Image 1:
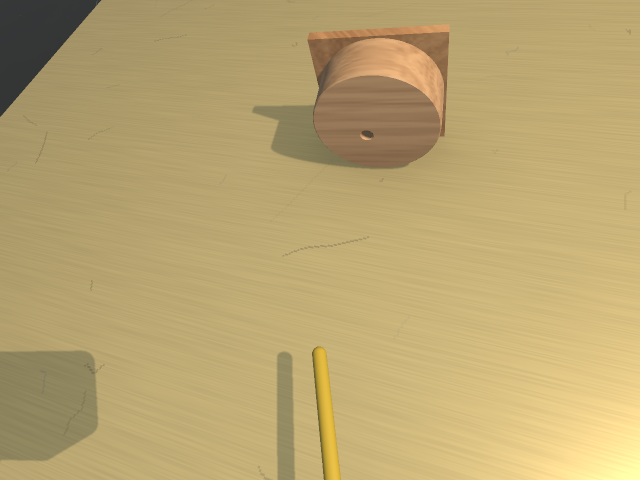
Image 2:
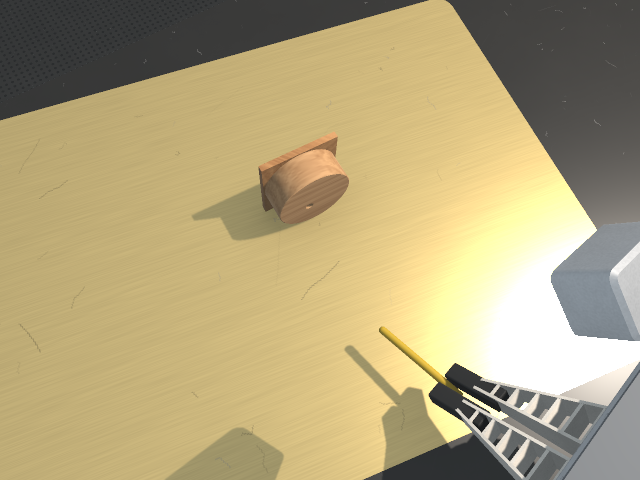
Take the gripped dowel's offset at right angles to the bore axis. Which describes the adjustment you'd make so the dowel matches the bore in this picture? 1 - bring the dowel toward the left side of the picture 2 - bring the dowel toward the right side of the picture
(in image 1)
2

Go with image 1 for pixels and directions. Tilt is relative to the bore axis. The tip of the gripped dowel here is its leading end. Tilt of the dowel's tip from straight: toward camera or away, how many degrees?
Away, 9°

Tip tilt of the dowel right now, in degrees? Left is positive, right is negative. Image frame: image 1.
+15°
